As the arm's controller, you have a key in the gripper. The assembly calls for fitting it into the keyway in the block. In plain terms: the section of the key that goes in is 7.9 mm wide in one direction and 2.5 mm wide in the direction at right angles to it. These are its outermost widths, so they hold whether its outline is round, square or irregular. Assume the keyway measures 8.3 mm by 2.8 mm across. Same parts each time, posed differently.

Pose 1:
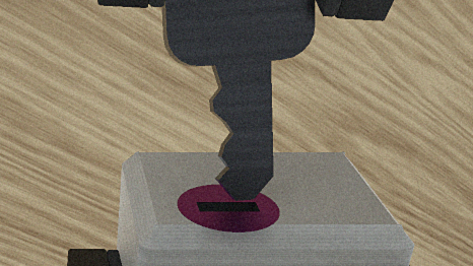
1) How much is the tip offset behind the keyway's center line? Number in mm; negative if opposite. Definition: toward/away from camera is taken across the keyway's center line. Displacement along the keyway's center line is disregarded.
0.5
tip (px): [242, 199]

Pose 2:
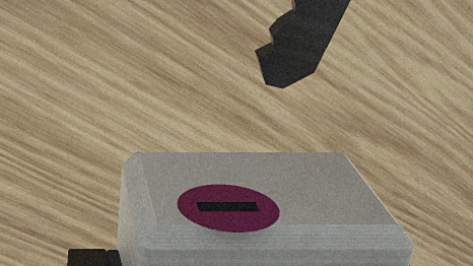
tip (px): [272, 82]

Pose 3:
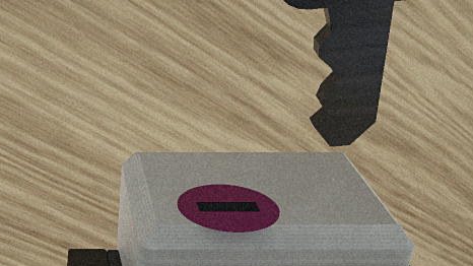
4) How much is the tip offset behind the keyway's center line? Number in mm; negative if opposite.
-0.3
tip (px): [337, 141]

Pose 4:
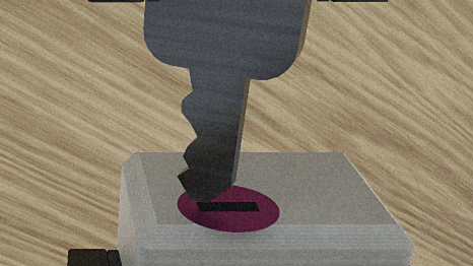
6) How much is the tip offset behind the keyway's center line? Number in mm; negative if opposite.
-1.0
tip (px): [201, 197]

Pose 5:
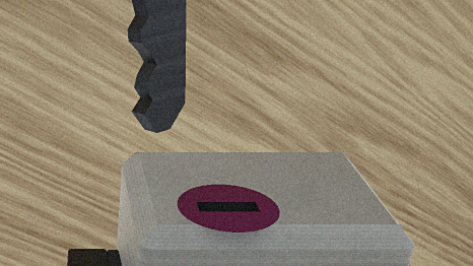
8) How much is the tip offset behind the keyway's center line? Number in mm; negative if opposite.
0.6
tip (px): [157, 129]

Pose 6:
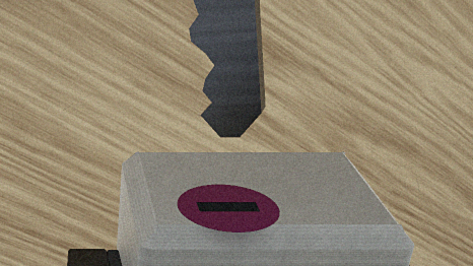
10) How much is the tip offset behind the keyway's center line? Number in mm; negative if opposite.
-5.7
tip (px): [232, 134]

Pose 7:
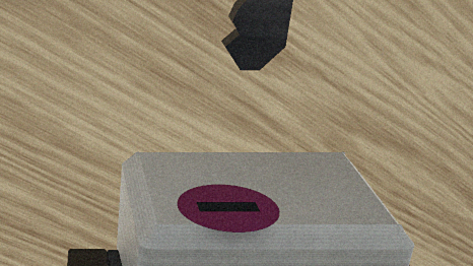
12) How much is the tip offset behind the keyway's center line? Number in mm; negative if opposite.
0.0
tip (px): [247, 67]

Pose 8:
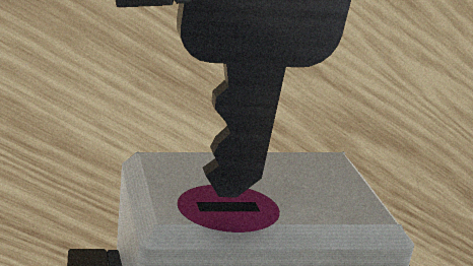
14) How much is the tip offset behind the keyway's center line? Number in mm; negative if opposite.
-2.1
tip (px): [225, 192]
